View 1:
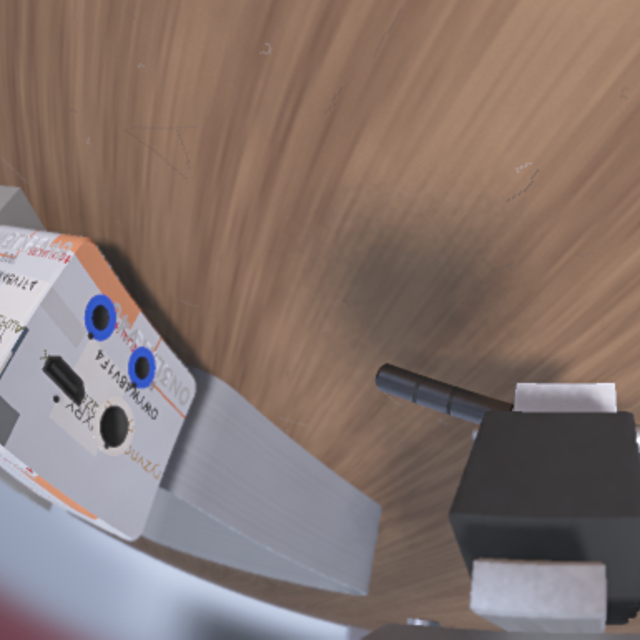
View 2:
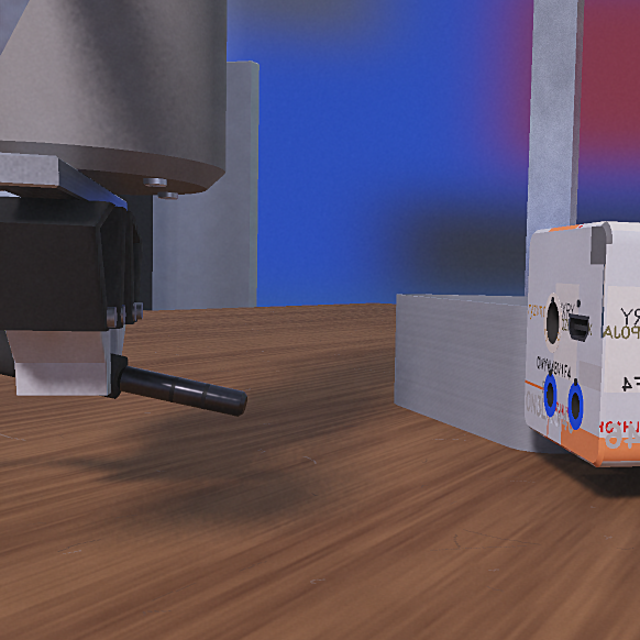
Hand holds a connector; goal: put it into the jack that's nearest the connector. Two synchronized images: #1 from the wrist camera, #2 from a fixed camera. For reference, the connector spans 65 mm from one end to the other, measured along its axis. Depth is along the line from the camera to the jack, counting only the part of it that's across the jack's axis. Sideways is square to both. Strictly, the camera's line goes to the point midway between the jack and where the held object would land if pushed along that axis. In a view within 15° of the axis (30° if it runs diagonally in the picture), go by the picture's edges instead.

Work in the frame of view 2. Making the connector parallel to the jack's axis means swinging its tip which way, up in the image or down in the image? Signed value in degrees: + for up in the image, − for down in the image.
13
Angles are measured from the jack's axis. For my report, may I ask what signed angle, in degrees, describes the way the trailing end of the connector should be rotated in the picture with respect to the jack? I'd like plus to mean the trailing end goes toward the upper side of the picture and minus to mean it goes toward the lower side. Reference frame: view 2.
-13°
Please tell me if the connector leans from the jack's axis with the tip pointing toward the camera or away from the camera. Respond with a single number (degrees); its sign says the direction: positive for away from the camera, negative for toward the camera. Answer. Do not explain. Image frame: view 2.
-7
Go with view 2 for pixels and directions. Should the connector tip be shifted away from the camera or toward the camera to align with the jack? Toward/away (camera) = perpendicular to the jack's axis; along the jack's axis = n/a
Toward
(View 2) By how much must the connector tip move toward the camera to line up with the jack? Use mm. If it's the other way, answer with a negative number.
5.1
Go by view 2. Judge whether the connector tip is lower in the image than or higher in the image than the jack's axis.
Higher
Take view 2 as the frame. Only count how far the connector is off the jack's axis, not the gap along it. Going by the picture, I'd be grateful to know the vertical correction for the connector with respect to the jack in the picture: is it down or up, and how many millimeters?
Down, 0.8 mm
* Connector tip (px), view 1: (379, 375)
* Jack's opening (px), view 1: (100, 317)
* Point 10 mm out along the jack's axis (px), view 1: (123, 323)
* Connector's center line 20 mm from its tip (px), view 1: (467, 405)
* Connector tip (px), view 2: (245, 404)
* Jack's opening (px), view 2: (575, 406)
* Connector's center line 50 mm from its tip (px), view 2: (34, 359)
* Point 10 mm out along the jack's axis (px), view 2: (539, 406)
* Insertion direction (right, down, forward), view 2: [0.96, 0.01, 0.27]
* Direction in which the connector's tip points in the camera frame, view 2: [0.96, 0.23, 0.13]
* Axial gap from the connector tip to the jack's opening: 83.9 mm
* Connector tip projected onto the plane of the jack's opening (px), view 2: (569, 403)
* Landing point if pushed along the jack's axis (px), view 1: (110, 330)
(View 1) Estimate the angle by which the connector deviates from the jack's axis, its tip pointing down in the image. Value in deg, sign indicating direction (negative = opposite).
-15
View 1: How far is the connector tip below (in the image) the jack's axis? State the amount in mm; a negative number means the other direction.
2.7
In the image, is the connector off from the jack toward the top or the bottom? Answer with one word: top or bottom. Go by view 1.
bottom
